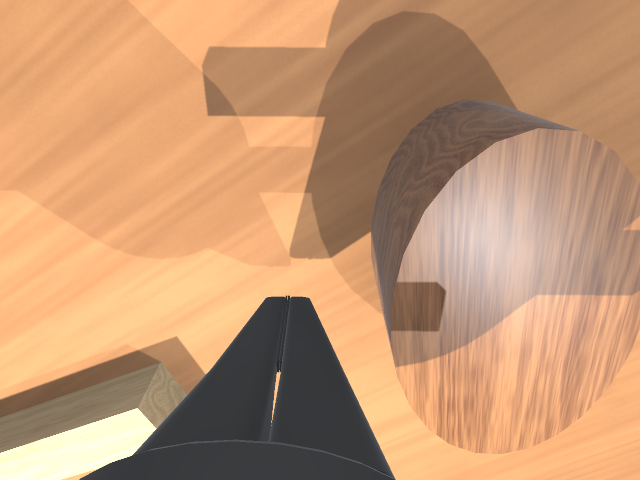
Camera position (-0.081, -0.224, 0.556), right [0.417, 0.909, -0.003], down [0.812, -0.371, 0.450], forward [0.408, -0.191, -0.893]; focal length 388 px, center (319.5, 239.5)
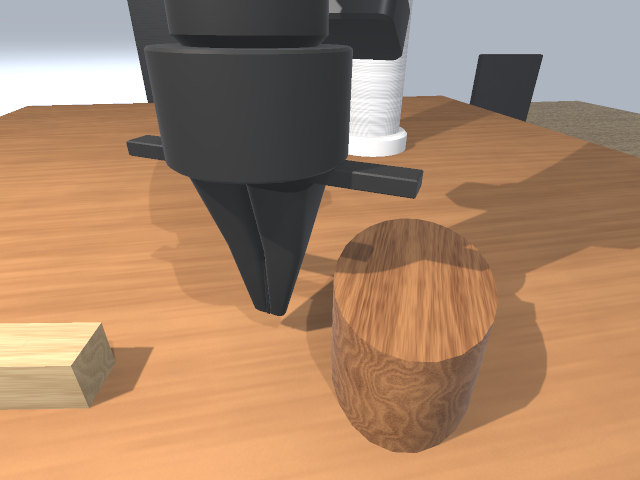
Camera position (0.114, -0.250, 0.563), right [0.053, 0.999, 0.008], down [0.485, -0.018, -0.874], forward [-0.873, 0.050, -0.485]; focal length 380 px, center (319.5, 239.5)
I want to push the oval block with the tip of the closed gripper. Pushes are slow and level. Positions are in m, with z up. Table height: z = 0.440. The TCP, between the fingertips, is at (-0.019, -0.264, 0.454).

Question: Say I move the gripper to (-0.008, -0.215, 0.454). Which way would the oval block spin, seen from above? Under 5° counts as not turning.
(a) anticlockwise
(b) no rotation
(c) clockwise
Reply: b
